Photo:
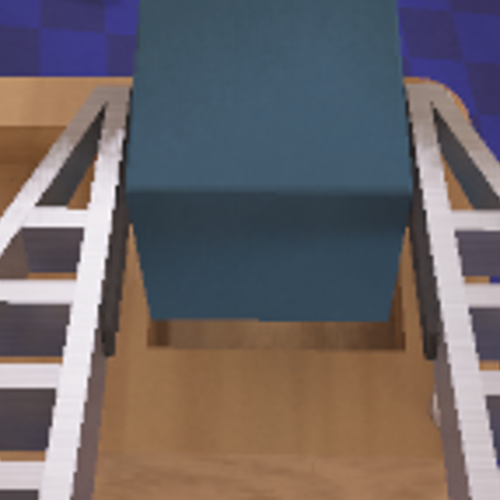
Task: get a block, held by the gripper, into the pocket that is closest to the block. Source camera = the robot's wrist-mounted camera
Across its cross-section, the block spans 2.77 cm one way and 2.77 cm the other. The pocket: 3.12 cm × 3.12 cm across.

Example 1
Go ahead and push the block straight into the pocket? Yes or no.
Yes. It's lined up and straight, so slide it straight in.
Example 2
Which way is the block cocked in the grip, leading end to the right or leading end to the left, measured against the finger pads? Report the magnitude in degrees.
0°
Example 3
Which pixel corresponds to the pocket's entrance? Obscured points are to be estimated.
[274, 231]
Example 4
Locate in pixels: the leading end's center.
[267, 215]
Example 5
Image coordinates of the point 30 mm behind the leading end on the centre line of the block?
[267, 83]
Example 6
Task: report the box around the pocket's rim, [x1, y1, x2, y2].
[146, 126, 406, 351]
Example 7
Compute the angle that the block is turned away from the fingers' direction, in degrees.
75°
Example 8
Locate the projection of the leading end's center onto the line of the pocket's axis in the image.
[274, 211]
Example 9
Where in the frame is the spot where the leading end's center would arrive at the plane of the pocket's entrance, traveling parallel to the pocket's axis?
[268, 235]
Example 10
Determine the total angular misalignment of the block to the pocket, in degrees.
0°
